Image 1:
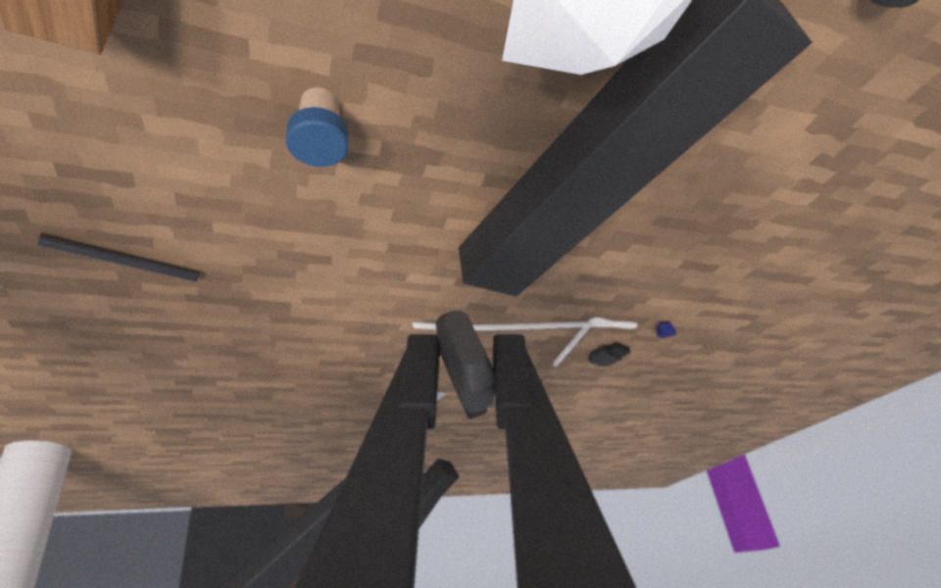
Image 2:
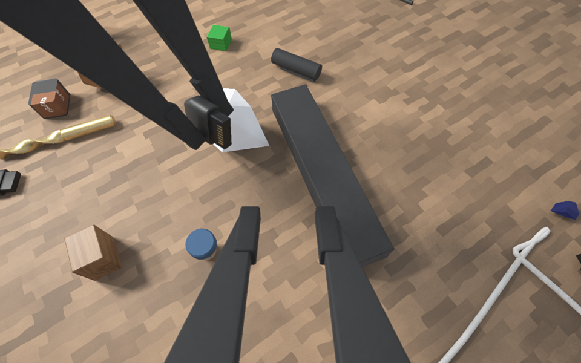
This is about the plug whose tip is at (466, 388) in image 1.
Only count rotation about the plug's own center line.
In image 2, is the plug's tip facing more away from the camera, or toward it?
Toward

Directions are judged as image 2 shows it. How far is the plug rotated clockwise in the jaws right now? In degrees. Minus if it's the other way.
22

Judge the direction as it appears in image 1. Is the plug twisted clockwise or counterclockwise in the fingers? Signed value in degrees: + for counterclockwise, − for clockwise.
22

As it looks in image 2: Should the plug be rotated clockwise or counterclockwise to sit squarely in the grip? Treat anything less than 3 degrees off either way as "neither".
Counterclockwise
